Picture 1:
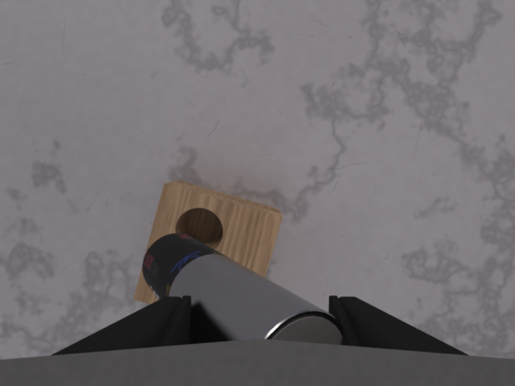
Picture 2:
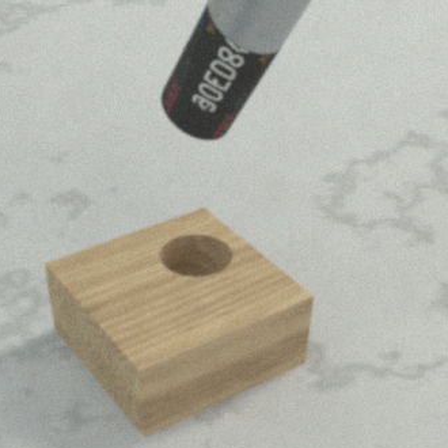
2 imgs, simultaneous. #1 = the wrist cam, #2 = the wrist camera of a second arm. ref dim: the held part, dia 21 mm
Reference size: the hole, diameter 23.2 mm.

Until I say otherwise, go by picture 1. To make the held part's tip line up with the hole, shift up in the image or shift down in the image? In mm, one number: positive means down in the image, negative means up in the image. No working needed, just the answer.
0.0
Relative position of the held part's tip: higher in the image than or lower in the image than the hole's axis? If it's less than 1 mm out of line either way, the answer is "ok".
ok
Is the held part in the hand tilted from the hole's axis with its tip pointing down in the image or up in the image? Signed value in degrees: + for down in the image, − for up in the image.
2
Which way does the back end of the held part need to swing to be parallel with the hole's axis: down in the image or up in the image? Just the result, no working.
down
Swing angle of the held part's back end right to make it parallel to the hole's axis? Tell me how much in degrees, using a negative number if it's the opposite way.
-30
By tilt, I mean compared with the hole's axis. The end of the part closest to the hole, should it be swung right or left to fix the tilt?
It should be swung right.
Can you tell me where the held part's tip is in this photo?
[174, 263]
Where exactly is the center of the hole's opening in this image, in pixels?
[199, 231]
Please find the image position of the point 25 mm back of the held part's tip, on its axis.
[200, 286]
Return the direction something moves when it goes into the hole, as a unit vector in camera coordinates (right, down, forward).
[-0.01, -0.10, 1.00]
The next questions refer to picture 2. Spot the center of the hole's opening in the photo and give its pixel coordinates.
[196, 255]
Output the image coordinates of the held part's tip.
[195, 110]
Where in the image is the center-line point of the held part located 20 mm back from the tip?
[227, 56]
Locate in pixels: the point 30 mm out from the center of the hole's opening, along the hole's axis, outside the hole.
[196, 168]
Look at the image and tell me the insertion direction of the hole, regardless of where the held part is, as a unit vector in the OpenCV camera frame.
[0.01, 0.71, 0.71]
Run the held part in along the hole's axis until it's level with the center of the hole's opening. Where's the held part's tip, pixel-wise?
[195, 255]
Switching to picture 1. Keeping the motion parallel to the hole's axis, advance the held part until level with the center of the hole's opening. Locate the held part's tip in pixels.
[199, 231]
